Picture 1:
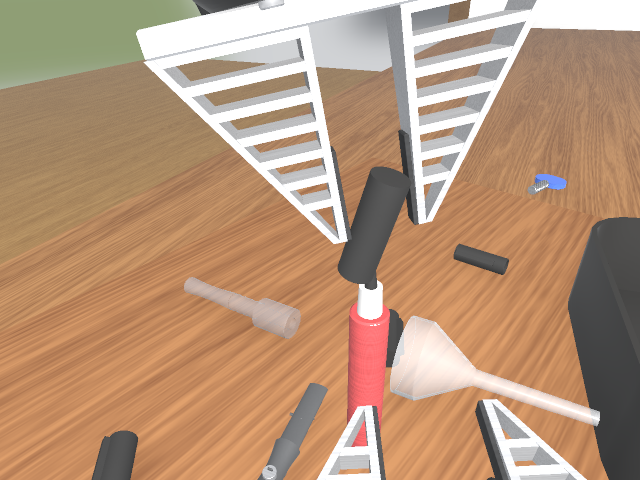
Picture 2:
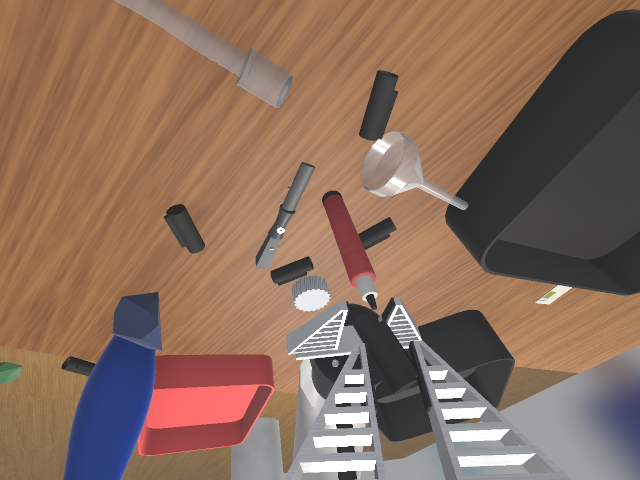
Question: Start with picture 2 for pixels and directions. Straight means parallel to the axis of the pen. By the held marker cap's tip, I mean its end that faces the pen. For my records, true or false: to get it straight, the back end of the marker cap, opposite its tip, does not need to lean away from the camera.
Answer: True
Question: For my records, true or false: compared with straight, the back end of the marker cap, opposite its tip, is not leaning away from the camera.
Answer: False
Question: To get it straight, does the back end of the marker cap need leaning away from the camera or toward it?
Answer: Toward the camera
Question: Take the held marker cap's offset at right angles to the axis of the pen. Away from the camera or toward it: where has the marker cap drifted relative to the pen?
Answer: Away from it
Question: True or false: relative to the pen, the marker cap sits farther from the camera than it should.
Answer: True
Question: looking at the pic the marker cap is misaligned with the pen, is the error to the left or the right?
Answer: to the left
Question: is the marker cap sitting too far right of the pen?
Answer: no
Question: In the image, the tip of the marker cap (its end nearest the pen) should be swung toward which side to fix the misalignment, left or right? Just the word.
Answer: right
